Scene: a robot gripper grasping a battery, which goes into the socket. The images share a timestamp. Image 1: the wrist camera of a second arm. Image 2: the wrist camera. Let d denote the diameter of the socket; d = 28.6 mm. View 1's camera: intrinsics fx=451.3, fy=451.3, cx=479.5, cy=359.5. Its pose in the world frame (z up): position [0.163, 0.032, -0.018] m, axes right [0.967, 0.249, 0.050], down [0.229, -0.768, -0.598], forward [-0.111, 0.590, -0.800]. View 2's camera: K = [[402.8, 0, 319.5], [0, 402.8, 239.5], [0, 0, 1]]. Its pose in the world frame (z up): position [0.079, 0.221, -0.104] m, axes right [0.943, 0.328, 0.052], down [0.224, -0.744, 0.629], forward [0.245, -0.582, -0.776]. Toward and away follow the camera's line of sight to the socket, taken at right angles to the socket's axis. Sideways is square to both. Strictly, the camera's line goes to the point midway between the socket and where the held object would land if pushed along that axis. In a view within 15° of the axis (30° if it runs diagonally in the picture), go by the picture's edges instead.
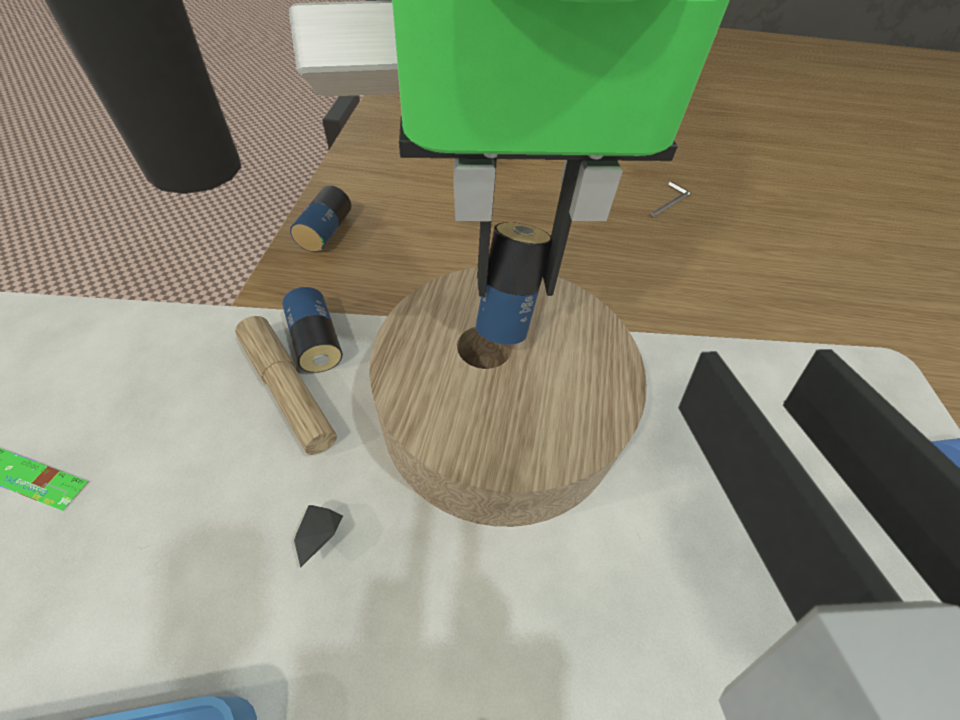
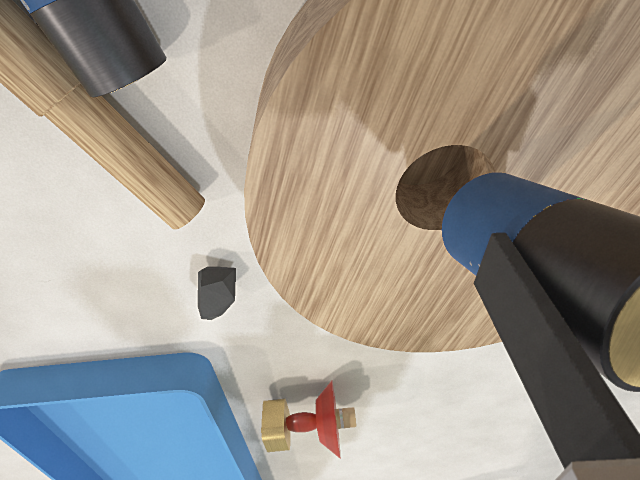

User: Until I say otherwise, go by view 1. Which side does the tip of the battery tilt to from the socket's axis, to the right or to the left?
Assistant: left
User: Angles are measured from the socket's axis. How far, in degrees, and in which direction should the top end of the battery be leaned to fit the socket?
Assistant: 5° to the left
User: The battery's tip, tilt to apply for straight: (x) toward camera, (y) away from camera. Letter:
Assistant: y
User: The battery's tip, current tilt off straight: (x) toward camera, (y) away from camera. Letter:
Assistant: x
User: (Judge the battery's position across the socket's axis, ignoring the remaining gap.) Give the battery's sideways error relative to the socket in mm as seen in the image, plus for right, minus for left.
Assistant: +7.4 mm
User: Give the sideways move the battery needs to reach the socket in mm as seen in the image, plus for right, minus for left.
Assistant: -7.4 mm
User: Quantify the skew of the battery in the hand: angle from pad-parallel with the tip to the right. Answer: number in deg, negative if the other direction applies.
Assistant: -8
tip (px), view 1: [501, 330]
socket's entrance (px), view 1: [484, 346]
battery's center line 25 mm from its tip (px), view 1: [511, 284]
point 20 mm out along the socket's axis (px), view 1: [486, 320]
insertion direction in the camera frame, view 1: [-0.05, 0.60, 0.80]
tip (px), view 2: [486, 221]
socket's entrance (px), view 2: [445, 190]
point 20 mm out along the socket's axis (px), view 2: [468, 233]
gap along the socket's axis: 13.6 mm
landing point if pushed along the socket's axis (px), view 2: [469, 193]
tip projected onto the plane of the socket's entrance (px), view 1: [498, 347]
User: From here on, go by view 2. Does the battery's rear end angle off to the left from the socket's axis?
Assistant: no
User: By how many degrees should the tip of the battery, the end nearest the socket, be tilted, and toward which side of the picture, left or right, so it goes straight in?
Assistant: 17° to the right
